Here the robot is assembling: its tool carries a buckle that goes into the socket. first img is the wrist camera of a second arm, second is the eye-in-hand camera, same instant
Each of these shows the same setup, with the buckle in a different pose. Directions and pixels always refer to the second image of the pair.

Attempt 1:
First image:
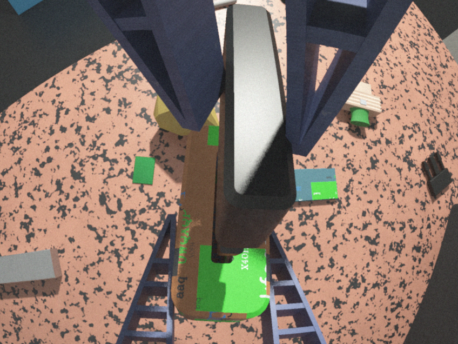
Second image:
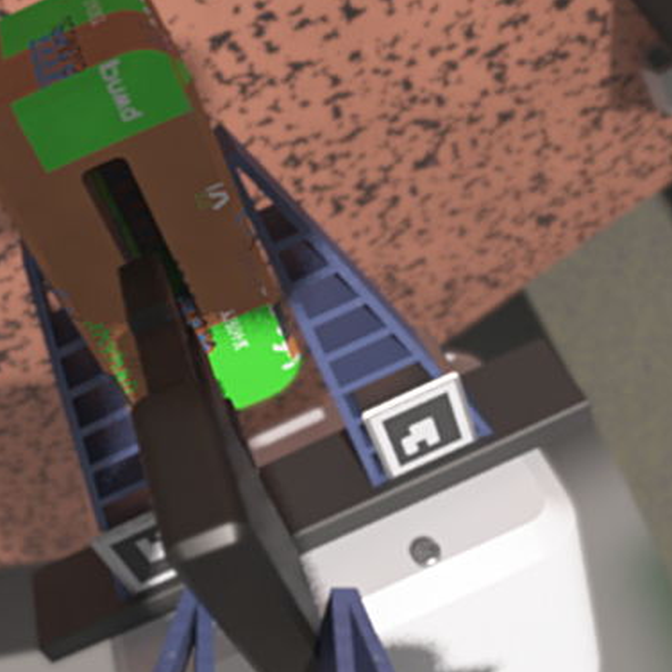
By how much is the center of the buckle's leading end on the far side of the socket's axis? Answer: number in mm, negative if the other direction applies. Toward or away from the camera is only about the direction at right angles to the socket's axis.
3

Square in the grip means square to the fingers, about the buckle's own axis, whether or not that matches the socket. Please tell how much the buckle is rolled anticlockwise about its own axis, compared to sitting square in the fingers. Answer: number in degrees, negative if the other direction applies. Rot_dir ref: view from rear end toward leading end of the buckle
21

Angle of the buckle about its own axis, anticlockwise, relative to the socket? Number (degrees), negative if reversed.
1

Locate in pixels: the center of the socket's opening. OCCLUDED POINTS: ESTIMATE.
(154, 269)

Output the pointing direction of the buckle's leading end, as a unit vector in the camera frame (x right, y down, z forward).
[-0.23, -0.80, 0.55]

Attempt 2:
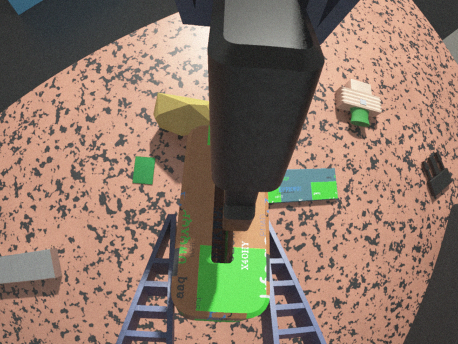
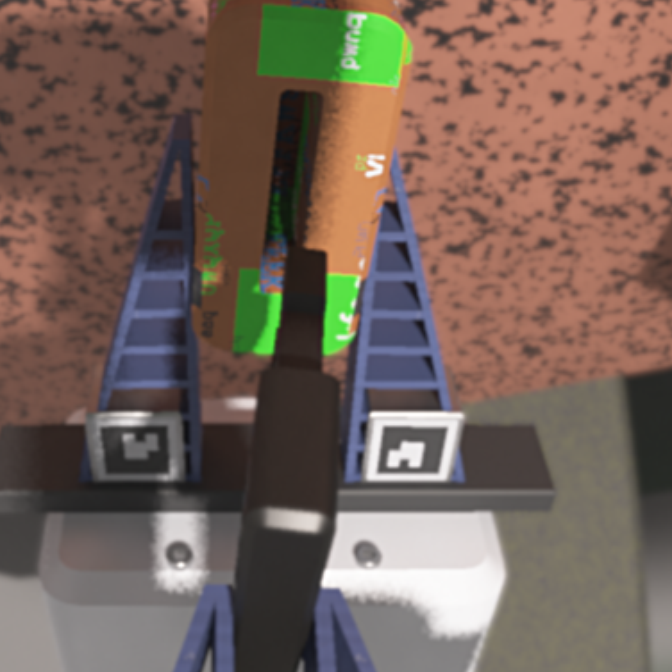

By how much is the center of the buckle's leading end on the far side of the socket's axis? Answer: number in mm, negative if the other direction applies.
3

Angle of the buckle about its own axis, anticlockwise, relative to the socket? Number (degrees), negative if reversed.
0

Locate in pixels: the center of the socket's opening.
(289, 200)

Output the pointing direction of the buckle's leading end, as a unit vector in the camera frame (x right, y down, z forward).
[0.10, -0.81, 0.58]

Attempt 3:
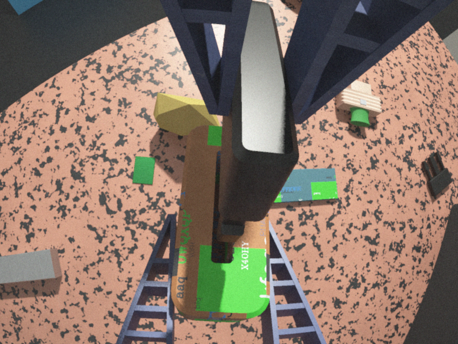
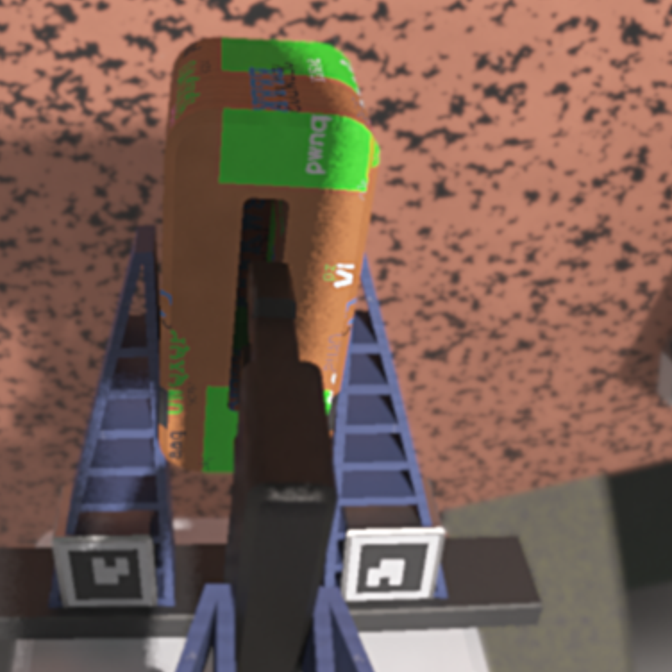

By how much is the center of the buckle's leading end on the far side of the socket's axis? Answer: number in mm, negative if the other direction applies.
0

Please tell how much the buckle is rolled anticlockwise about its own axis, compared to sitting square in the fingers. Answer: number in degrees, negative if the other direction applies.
0

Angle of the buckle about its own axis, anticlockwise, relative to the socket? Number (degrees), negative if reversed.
0

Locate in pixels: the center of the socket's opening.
(255, 313)

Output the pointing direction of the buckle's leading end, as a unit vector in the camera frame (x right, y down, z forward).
[-0.01, -0.74, 0.67]

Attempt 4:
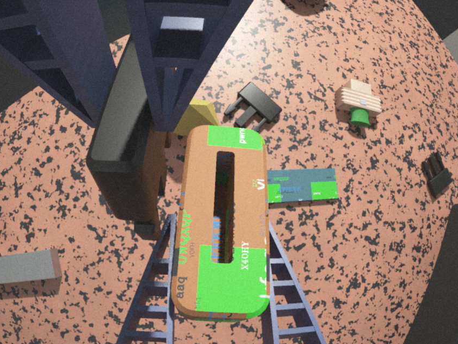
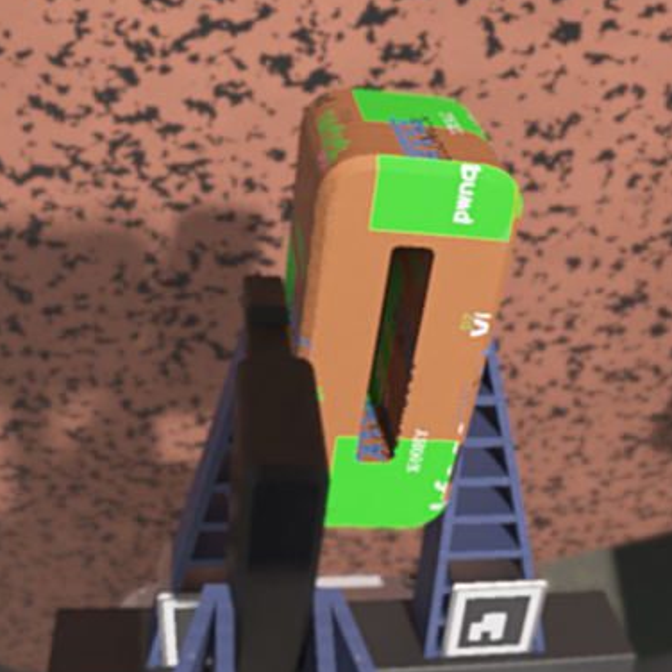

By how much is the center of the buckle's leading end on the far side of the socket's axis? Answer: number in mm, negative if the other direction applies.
-5

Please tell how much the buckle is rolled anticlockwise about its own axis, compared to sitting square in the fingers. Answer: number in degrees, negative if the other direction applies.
1

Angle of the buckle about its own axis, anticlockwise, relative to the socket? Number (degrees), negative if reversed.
1

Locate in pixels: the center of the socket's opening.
(392, 362)

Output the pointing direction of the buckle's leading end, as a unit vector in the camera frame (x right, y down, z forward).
[-0.02, -0.69, 0.73]

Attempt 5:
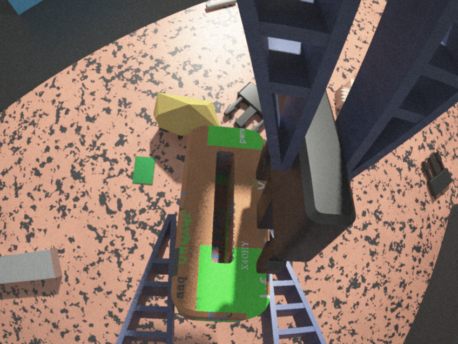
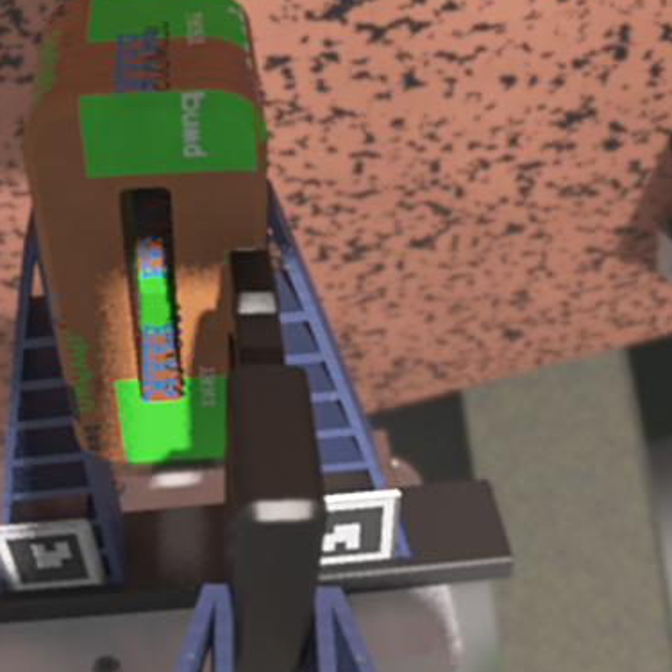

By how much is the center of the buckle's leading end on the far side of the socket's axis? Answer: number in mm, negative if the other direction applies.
5

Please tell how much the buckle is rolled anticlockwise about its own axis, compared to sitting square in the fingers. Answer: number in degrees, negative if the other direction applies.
3

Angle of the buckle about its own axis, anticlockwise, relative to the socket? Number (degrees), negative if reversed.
-1

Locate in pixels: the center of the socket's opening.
(153, 305)

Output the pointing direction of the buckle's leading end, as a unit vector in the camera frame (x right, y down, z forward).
[-0.05, -0.79, 0.61]
